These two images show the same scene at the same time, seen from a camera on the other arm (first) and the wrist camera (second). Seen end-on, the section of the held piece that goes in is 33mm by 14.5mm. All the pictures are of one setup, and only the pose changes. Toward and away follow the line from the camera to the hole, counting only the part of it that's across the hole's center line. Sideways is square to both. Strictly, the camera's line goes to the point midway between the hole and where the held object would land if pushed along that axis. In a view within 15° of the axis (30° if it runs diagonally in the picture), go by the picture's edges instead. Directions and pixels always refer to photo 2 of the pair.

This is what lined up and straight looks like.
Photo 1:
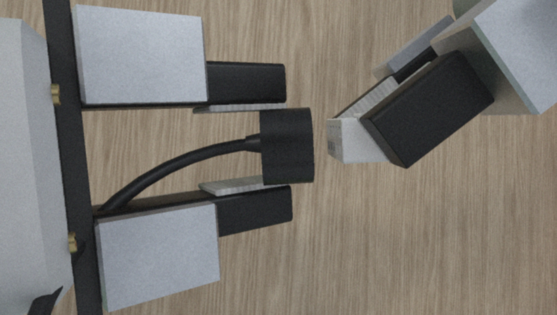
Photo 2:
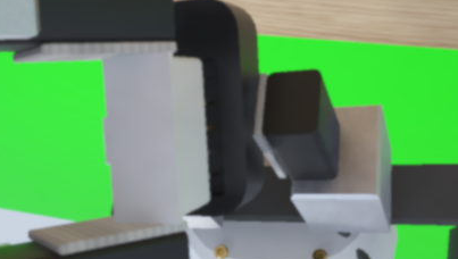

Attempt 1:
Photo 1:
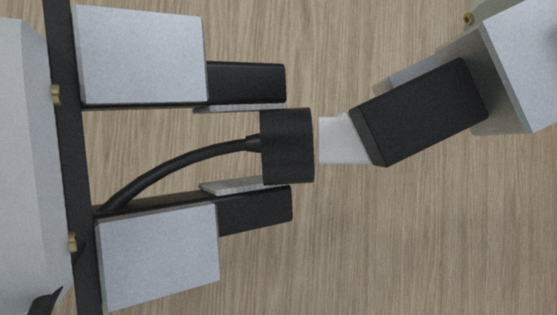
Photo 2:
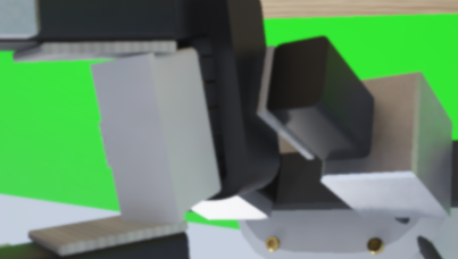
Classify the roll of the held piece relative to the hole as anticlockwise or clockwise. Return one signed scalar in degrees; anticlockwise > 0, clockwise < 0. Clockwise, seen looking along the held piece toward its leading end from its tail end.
-1
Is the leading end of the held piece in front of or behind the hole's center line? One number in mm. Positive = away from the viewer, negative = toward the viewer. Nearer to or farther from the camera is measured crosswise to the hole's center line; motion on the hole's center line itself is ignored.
0.5
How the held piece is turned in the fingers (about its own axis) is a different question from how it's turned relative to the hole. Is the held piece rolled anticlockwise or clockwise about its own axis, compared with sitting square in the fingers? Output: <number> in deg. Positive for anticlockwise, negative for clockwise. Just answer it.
3
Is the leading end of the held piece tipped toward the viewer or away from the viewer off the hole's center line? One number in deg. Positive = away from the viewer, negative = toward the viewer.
2
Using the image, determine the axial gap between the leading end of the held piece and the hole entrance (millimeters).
3.7 mm

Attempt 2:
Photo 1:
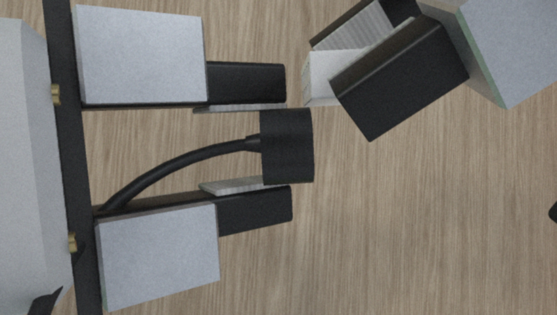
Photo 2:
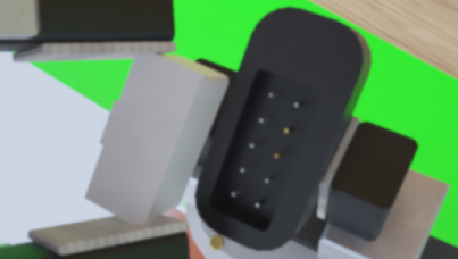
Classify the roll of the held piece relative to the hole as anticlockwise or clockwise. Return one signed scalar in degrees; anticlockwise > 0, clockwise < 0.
-2
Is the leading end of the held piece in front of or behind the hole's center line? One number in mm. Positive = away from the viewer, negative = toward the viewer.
18.2
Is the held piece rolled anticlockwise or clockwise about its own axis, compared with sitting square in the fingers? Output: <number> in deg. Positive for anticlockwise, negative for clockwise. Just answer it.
-27
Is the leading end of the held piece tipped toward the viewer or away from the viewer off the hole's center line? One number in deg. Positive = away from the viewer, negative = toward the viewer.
0
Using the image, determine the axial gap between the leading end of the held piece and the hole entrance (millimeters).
0.2 mm

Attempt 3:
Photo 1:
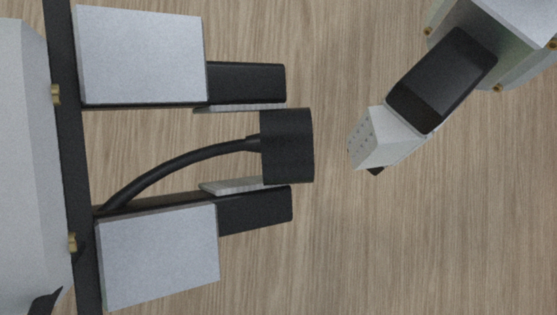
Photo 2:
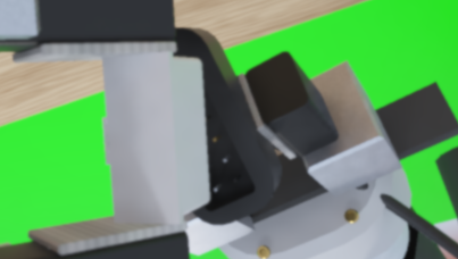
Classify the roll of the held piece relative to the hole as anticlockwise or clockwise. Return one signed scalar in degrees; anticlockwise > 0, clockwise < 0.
-23
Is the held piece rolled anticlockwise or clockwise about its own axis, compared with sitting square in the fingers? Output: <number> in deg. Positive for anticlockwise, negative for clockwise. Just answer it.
0
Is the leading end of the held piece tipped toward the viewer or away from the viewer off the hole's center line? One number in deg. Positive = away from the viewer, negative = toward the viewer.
-4
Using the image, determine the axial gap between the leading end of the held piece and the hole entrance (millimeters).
20.7 mm

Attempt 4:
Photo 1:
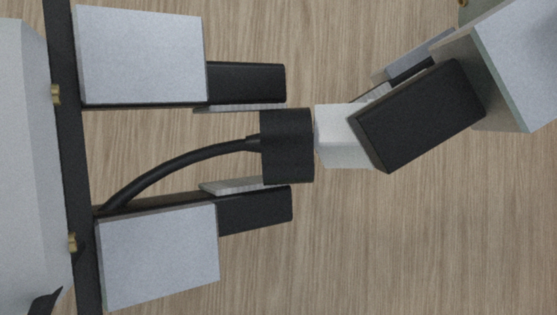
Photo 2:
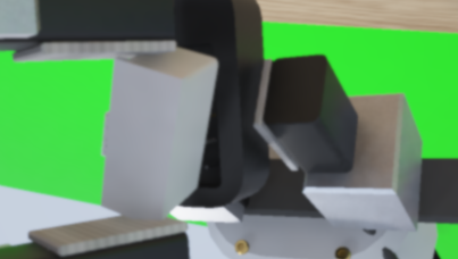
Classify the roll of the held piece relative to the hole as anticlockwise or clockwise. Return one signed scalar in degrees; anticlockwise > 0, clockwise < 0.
-20
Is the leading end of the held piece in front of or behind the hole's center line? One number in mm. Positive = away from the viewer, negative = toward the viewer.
0.1
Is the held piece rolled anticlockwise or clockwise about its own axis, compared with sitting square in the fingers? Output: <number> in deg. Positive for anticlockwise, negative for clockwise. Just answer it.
-20
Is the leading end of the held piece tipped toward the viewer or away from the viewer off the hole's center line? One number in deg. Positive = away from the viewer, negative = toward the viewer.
0
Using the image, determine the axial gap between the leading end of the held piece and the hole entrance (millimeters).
4.7 mm

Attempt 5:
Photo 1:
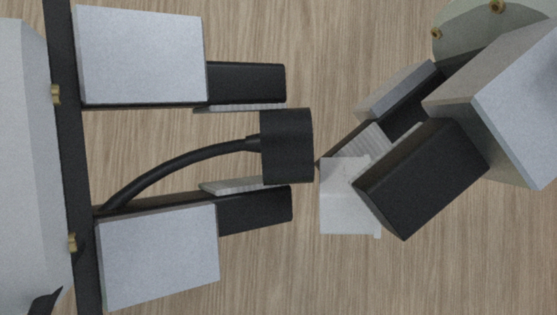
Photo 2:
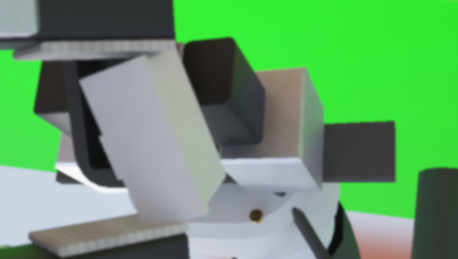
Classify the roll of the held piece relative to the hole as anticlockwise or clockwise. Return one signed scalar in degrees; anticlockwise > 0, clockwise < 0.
14
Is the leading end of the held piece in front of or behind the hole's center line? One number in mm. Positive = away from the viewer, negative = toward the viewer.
-16.5
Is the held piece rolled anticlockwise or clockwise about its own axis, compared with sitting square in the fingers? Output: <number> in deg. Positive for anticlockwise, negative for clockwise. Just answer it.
15
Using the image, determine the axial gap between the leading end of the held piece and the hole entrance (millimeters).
3.2 mm
